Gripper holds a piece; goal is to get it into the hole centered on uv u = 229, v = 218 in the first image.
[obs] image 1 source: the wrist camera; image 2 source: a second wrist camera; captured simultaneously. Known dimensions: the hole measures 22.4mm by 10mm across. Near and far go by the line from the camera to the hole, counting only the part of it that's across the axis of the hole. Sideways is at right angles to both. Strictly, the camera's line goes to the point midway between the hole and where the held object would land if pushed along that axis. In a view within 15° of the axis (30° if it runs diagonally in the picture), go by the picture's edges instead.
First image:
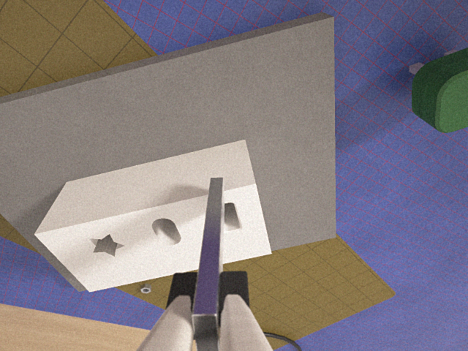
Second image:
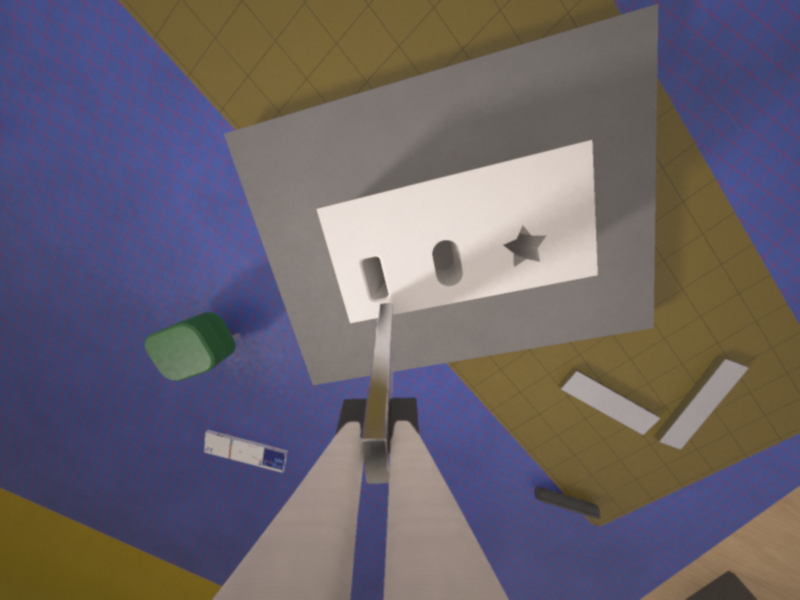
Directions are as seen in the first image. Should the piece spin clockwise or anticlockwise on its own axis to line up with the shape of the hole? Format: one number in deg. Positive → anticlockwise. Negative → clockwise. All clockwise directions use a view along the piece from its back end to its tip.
12
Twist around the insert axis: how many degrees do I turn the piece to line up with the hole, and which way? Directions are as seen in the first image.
12°, counterclockwise
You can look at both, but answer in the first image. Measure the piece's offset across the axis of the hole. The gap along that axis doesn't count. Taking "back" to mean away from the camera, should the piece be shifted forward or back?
back
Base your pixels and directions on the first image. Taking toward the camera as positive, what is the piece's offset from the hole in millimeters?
21.3 mm
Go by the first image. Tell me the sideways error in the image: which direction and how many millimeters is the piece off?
Left, 5.2 mm
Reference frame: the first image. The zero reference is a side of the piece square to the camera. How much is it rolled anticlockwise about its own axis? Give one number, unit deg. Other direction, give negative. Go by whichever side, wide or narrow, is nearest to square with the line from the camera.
7
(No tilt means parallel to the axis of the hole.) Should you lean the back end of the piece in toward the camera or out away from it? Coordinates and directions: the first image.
away
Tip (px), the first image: [217, 193]
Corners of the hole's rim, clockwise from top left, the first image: [215, 206], [233, 202], [241, 229], [225, 233]
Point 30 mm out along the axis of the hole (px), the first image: [233, 261]
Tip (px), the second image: [387, 319]
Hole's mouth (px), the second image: [375, 279]
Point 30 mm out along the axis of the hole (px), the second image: [363, 294]
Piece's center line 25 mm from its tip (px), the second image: [385, 346]
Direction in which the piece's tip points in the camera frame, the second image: [-0.01, -0.45, 0.89]
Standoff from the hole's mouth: 1.9 mm
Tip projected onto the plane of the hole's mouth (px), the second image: [387, 317]
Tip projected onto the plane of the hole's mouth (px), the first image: [217, 191]
